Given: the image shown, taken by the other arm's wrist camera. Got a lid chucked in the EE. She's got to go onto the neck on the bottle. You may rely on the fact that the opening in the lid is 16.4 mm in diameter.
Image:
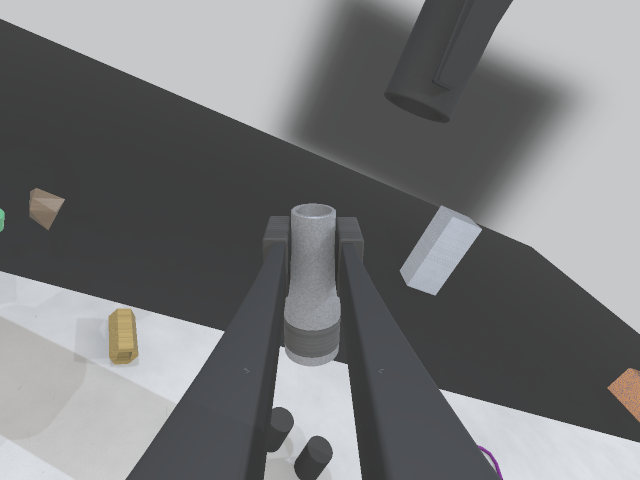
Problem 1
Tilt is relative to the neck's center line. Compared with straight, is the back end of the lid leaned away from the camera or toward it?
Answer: Away from the camera

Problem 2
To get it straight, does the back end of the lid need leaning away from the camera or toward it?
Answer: Toward the camera

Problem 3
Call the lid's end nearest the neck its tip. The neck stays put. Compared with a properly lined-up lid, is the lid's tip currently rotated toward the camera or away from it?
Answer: The tip is rotated 10.9° toward the camera.

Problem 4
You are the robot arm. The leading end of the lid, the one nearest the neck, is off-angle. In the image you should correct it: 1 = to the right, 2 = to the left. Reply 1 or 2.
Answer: 1

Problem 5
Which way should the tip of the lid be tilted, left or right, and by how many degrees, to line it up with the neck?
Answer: Right, 20.9 degrees

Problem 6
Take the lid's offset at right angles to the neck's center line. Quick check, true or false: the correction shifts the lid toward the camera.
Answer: True

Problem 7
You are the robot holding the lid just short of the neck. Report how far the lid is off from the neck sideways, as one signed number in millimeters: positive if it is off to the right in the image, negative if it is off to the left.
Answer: +29 mm
